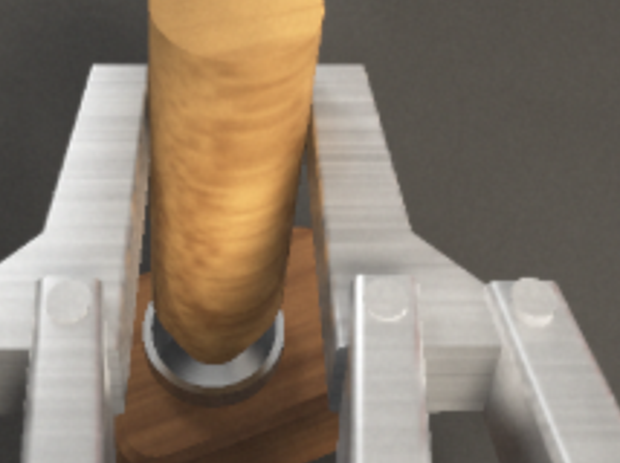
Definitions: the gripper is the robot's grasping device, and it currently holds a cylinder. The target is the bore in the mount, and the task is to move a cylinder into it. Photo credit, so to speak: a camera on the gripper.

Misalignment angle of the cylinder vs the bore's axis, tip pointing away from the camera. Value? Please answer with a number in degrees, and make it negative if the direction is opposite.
1.5
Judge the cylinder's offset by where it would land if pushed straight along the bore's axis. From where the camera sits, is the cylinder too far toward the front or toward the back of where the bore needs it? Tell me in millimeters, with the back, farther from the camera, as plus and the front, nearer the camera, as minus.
-2.4 mm
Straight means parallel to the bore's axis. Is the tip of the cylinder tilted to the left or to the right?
The tip is tilted to the left.
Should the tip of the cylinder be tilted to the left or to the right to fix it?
The tip should be tilted to the right.
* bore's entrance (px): x=214, y=325
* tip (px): x=214, y=331
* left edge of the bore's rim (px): x=151, y=325
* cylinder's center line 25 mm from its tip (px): x=220, y=242
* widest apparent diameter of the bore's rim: 125 px
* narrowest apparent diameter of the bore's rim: 114 px
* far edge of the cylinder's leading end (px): x=214, y=300
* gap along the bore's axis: 1.9 mm
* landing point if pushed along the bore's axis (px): x=214, y=338
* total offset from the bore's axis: 2.4 mm
